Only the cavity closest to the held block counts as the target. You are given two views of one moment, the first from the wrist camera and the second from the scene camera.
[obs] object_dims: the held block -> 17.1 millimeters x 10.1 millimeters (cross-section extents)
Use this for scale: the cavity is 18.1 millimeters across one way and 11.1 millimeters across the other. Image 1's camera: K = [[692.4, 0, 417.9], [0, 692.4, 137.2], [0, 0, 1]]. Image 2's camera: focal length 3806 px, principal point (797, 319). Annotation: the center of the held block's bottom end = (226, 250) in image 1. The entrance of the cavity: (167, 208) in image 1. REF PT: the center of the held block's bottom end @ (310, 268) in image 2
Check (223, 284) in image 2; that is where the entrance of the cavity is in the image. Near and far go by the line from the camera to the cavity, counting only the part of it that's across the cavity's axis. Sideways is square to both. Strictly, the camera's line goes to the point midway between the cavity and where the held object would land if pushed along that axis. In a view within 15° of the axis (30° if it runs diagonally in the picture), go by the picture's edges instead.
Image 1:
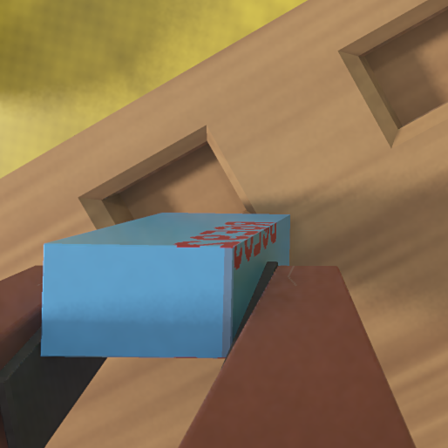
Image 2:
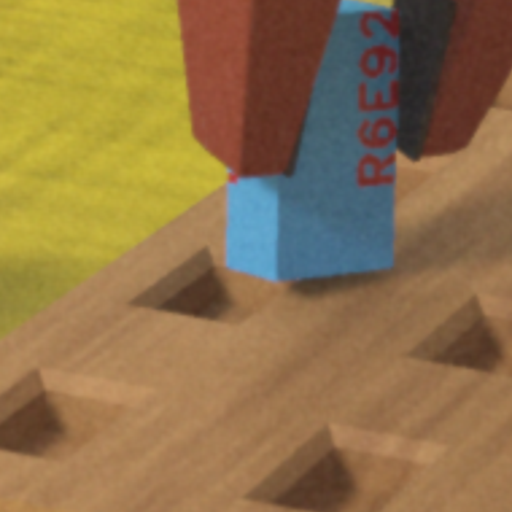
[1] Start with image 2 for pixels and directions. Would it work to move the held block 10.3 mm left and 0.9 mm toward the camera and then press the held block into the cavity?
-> Not yet. Swing the held block's tail end 10° toward the camera, pivoting on its tip. Turn it 29° counterclockwise, as seen from its tail end. Then make that move, and guide it straight in.
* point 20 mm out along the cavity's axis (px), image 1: (85, 248)
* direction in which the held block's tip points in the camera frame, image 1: [-0.02, 0.02, 1.00]
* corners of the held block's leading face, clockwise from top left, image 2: (226, 267), (343, 254), (393, 268), (276, 282)
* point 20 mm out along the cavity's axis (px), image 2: (223, 125)
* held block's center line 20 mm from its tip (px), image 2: (313, 102)
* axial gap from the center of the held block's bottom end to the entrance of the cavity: 1.8 mm
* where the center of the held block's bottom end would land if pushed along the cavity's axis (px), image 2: (310, 282)
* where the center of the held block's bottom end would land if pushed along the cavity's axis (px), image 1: (231, 247)
